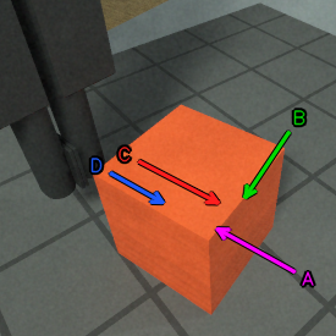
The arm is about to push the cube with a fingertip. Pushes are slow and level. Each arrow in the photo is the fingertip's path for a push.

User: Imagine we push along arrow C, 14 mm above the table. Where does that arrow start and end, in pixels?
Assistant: From (139, 161) to (217, 202)

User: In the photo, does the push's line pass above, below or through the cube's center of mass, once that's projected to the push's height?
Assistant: Above it

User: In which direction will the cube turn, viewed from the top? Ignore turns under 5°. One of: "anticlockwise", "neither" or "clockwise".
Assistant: clockwise
